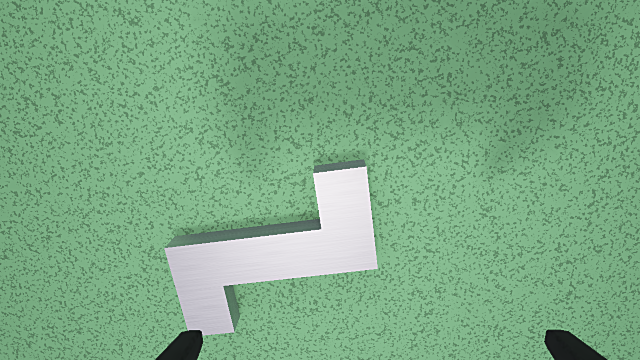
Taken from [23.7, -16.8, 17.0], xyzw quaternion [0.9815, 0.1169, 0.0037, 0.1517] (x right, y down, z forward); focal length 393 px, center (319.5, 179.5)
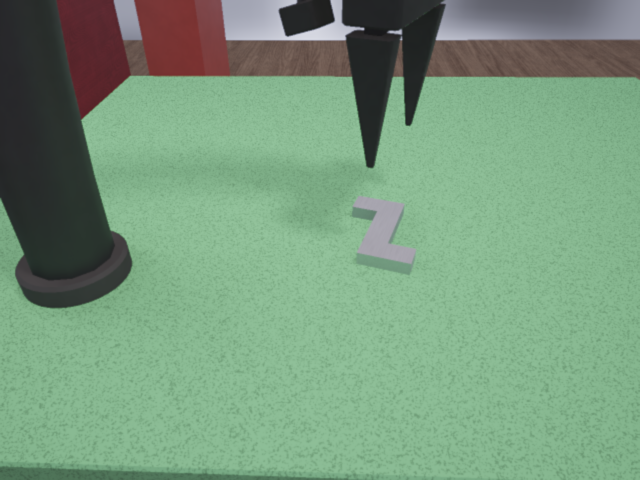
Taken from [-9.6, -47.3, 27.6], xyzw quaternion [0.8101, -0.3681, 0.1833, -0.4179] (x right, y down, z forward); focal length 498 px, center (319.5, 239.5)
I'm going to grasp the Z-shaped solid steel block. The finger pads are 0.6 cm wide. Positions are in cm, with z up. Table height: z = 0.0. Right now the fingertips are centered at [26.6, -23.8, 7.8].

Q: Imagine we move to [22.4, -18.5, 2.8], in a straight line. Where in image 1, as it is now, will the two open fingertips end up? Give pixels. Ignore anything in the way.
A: [151, 100] and [420, 94]

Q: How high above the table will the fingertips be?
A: 2.8 cm

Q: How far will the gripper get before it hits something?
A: All the way

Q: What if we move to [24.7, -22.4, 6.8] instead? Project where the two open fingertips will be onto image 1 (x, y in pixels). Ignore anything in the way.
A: [158, 261] and [486, 258]

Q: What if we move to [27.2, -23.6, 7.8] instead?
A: [223, 334] and [567, 334]

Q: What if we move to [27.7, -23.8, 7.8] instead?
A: [240, 345] and [582, 344]

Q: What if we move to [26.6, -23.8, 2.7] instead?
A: [241, 252] and [479, 250]

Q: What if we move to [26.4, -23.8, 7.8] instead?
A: [196, 335] and [539, 335]

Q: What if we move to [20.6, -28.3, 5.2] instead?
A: [49, 353] and [304, 353]
